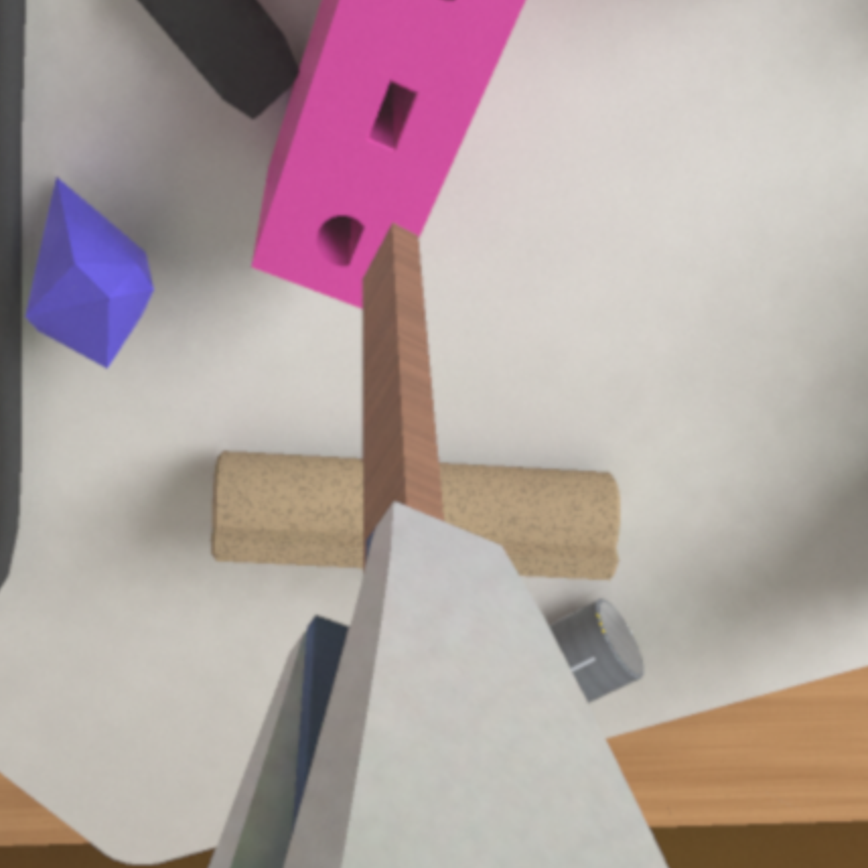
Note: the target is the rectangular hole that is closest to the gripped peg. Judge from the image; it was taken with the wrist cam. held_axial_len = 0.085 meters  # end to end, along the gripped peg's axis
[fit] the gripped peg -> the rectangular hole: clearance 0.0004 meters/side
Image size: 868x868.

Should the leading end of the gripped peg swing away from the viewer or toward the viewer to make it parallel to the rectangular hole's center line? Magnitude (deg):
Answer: toward, 1 degree
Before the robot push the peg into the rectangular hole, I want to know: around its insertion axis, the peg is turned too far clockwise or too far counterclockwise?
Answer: Too far clockwise
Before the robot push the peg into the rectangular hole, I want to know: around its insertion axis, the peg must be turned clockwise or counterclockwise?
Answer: Counterclockwise
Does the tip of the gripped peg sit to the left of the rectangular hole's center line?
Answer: yes
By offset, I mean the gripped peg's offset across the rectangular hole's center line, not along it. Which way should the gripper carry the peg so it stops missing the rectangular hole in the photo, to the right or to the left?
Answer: It should carry it to the right.
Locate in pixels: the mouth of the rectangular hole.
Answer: [391, 116]
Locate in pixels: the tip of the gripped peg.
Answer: [390, 257]
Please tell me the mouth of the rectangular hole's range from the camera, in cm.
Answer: 18.4 cm
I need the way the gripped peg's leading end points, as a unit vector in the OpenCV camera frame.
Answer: [-0.02, -0.73, 0.69]
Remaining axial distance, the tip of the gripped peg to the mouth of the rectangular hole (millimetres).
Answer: 46.8 mm
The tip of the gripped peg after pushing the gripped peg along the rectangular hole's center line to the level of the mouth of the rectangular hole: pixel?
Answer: [387, 117]
